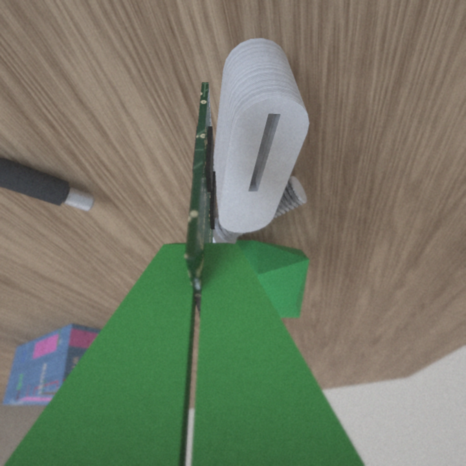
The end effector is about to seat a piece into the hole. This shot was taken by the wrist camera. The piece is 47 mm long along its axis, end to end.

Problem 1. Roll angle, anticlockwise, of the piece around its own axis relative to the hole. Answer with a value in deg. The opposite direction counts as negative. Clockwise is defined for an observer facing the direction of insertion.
8
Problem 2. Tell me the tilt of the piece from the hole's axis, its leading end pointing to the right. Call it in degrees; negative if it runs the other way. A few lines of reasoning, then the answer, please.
Leading end at [209, 140]
30 mm back along its center line: [204, 229]
If it were straight, that would be at [219, 231]
The difference has a component of 13.9 px to the left
At about 4.47 px/mm, that's 13.9 / 4.47 = 3.1 mm
Its rear end leans asin(3.1 / 30) = 6° that way, so its leading end points to the right
Final answer: 6
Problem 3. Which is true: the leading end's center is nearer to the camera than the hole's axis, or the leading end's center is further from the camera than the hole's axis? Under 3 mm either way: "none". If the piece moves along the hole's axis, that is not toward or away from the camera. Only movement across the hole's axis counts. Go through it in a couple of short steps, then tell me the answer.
Leading end at [209, 140], hole at [262, 157]
Gap along the axis ≈ 12.2 mm
Pushed straight in, it lands at [206, 112]
Its miss has a component of 54.7 px nearer to the camera
Scale that way ≈ 2.44 px/mm
Offset = 54.7 / 2.44 = 22.4 mm
Final answer: Nearer
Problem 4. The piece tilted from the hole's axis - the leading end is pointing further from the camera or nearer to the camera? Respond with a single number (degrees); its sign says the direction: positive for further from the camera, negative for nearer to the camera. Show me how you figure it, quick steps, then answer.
Leading end at [209, 140]
30 mm back along its center line: [204, 229]
If it were straight, that would be at [219, 231]
The difference has a component of 3.2 px nearer to the camera
At about 2.55 px/mm, that's 3.2 / 2.55 = 1.3 mm
Its rear end leans asin(1.3 / 30) = 2° that way, so its leading end points further from the camera
Final answer: 2
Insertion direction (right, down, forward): [-0.11, -0.83, 0.54]
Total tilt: 6°
